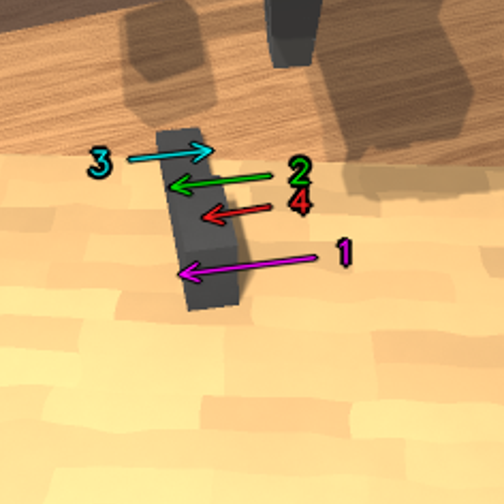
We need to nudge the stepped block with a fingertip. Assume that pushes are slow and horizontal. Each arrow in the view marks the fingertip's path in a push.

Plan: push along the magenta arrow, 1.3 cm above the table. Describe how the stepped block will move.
It slides, and turns clockwise by about 30° (seen from above).
